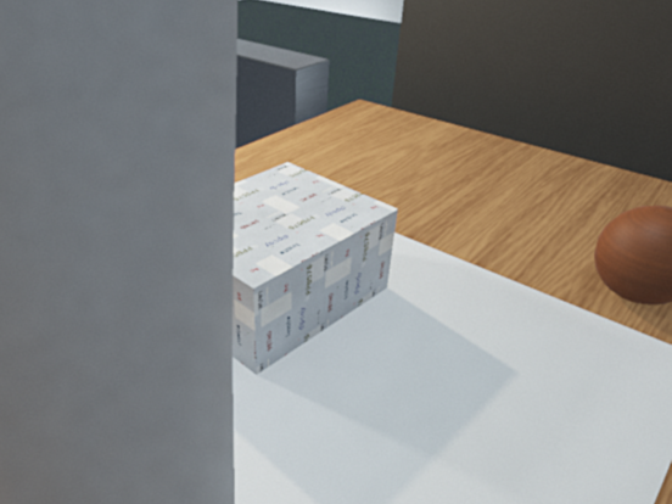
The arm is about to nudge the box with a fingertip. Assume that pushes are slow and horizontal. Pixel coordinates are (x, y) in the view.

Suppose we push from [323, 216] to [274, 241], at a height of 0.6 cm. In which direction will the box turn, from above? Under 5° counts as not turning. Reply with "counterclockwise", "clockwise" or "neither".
counterclockwise
